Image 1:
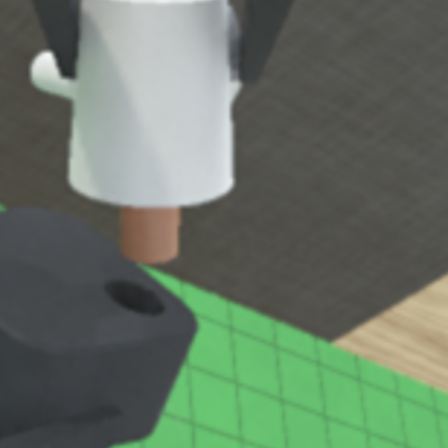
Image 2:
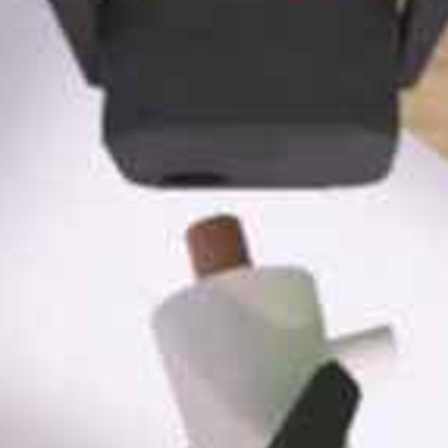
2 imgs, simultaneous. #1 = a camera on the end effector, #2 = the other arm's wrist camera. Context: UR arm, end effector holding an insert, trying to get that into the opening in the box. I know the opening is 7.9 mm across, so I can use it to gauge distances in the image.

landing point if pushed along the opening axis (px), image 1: (134, 288)
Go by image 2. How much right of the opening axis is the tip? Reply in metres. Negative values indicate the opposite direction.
0.002
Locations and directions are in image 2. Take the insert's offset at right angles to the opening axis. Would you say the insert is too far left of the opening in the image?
No
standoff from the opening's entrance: 0.005 m
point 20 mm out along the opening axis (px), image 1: (192, 155)
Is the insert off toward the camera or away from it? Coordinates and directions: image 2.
away
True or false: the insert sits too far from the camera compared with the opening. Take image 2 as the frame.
True
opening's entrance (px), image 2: (195, 179)
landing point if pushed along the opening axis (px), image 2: (212, 182)
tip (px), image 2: (212, 226)
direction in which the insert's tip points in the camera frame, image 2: [-0.25, -0.92, 0.31]
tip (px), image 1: (148, 252)
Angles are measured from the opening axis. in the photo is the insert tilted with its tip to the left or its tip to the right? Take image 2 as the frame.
left
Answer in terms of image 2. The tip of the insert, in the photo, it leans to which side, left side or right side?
left
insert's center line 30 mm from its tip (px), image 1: (154, 12)
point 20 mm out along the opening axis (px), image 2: (195, 350)
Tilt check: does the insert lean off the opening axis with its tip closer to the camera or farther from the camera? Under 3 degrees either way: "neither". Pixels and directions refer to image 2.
farther
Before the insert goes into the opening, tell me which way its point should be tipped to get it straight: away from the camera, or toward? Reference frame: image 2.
Toward
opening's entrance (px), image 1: (135, 297)
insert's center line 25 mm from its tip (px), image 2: (266, 425)
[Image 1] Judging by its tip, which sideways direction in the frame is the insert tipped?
Right
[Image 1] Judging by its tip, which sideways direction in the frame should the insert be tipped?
Left
